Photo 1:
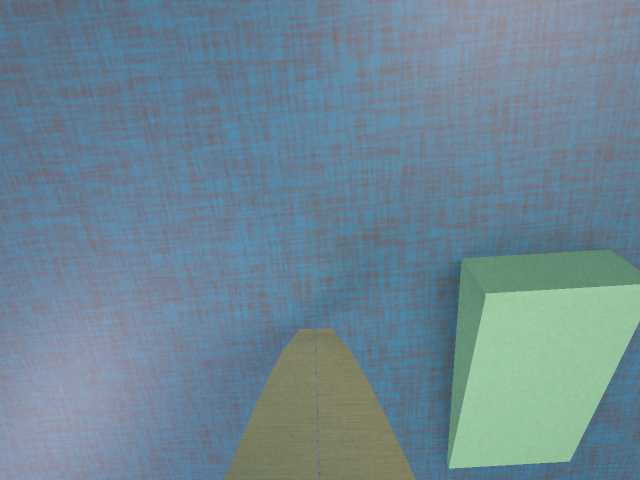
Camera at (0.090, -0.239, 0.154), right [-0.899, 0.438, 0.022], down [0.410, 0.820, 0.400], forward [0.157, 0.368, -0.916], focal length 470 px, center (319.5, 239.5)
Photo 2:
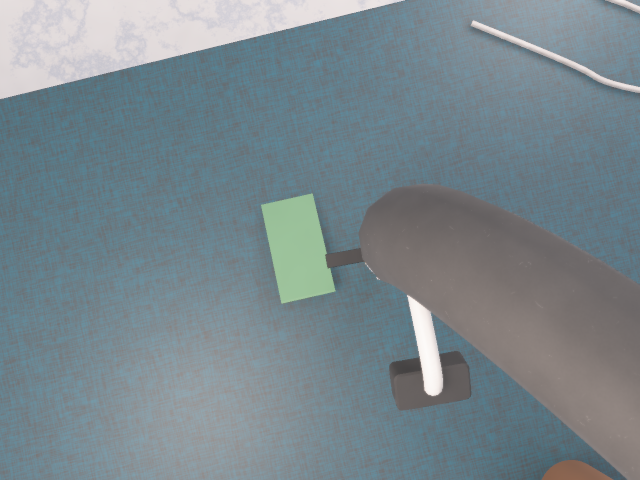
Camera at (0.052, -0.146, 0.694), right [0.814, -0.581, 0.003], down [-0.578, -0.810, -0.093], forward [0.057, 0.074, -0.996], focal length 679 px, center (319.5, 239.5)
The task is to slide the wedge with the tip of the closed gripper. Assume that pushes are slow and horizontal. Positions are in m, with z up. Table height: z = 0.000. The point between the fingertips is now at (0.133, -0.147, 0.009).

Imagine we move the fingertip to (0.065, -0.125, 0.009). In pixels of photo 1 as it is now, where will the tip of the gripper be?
(510, 310)

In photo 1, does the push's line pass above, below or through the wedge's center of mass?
Above it

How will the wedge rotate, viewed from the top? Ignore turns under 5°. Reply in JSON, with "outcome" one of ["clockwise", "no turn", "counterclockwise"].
{"outcome": "clockwise"}

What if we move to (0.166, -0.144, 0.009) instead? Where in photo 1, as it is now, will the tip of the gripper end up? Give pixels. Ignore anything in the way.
(240, 375)

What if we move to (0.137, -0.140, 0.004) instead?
(314, 344)

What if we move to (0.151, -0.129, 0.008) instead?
(295, 385)
